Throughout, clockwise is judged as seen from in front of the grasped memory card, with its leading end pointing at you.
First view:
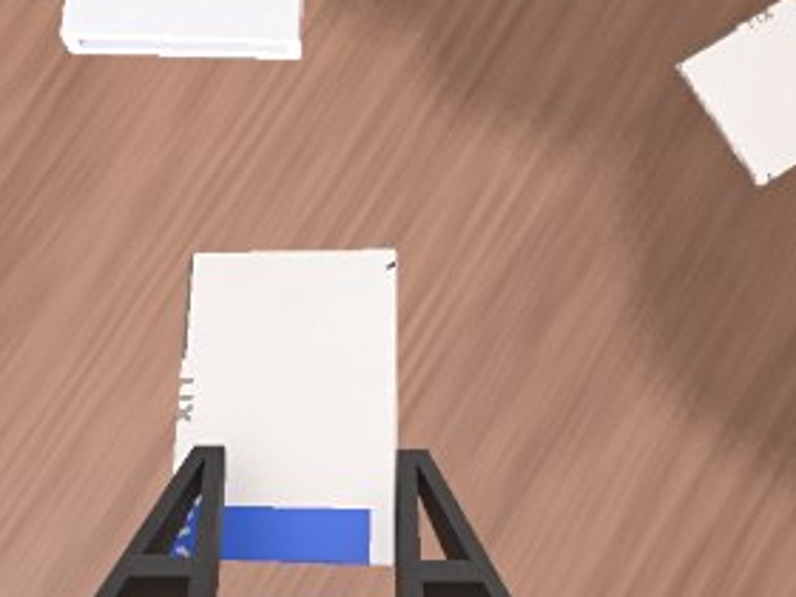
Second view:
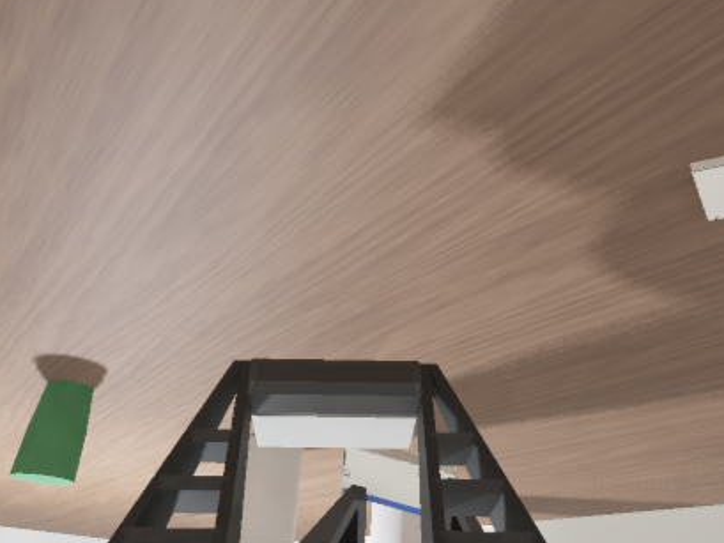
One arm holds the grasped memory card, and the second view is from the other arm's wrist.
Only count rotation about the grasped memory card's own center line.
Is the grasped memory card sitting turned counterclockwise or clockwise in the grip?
clockwise
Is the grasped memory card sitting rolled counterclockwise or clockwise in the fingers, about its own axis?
clockwise
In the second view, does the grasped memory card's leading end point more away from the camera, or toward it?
toward
